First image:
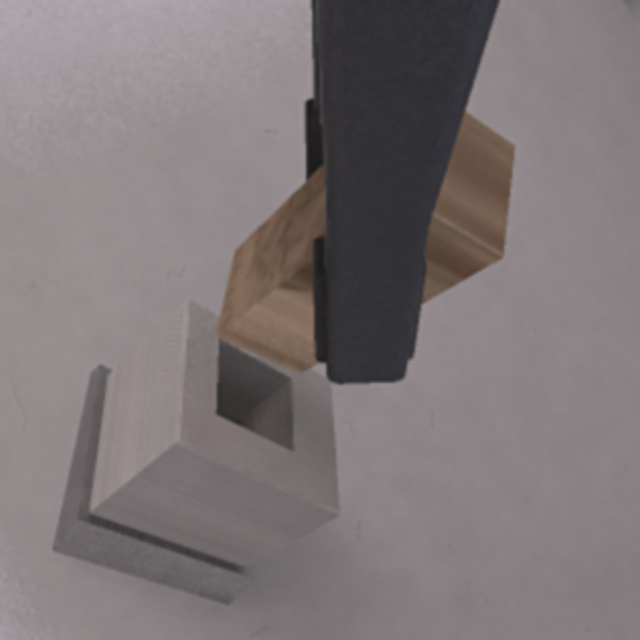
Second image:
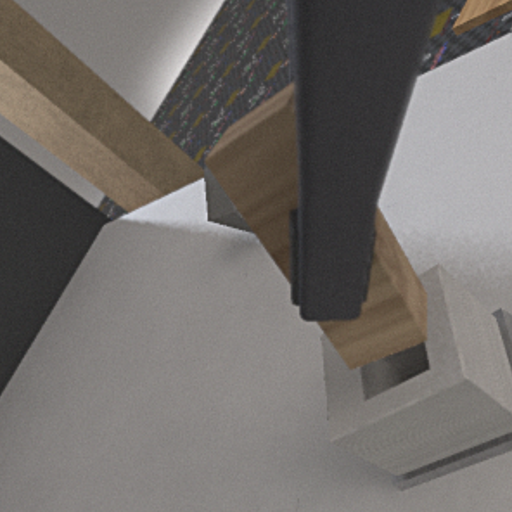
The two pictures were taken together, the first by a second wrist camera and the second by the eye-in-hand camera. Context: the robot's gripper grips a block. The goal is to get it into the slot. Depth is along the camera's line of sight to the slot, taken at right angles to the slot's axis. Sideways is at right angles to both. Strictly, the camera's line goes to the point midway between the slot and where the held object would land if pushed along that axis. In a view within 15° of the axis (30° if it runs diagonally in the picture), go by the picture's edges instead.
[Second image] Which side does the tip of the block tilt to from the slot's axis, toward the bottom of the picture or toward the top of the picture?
down
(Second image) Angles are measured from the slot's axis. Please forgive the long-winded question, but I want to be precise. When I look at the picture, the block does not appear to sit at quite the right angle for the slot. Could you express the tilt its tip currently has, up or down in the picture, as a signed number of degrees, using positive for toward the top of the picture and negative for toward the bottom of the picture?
-18°
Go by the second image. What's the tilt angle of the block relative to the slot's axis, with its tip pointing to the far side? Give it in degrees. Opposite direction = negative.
-12
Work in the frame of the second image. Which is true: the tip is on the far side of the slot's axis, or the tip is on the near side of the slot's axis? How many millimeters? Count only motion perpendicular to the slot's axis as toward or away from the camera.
near side, 10 mm
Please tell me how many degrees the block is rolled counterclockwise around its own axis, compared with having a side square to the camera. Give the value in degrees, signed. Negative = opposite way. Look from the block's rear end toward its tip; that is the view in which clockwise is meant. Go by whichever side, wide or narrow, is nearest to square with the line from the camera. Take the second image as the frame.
-20
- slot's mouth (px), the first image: x=256, y=395
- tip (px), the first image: x=267, y=313
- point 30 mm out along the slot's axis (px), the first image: x=358, y=314
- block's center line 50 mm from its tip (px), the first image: x=438, y=184
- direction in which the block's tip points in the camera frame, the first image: [-0.52, 0.17, 0.84]
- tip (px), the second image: x=389, y=332
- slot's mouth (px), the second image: x=390, y=354
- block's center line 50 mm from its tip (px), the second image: x=268, y=138
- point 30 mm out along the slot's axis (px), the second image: x=315, y=300
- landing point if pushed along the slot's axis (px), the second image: x=424, y=358
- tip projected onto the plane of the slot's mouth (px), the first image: x=222, y=353
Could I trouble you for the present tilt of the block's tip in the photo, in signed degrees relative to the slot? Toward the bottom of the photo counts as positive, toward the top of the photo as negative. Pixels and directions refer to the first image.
-3°
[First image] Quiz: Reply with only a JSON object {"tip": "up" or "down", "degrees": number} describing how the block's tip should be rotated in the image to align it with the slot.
{"tip": "down", "degrees": 3}
